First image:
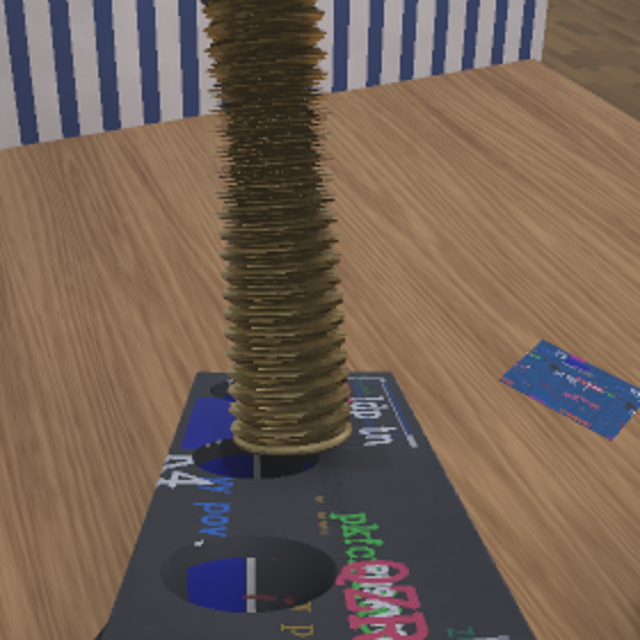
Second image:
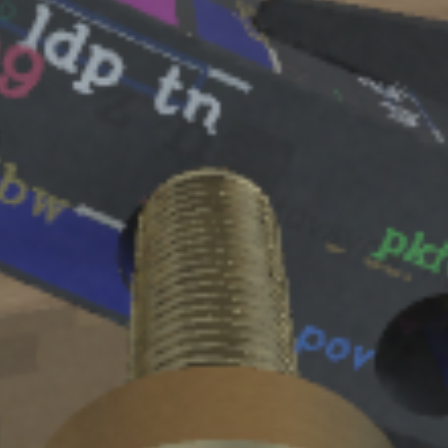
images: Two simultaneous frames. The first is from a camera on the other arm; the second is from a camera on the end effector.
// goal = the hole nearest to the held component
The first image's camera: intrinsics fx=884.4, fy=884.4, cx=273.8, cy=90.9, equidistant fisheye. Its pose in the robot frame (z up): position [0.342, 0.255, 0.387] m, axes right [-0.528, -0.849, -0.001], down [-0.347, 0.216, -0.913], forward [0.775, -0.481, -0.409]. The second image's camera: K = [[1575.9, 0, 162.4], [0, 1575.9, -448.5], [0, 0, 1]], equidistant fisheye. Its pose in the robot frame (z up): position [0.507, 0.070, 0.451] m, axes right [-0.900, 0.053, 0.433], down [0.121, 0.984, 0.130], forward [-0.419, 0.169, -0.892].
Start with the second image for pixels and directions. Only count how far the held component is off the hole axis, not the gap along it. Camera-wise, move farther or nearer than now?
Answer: Farther
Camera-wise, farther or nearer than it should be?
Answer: Nearer
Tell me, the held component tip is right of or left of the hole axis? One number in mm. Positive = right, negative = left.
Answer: +2.9
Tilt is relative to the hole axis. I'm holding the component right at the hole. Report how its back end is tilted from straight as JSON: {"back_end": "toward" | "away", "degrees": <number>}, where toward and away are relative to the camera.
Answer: {"back_end": "away", "degrees": 3}
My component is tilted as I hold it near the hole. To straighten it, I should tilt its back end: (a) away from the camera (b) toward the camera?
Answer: b
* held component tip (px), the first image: [292, 437]
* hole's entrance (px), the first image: [256, 456]
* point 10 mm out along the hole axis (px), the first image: [255, 399]
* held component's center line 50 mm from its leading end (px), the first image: [271, 131]
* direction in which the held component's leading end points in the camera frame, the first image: [0.07, 1.00, -0.06]
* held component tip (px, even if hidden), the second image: [207, 228]
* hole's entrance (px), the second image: [189, 255]
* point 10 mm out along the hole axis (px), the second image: [191, 280]
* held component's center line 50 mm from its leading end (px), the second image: [213, 400]
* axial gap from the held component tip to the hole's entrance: 3.3 mm
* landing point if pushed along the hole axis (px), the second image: [206, 220]
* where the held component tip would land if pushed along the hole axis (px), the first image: [292, 456]
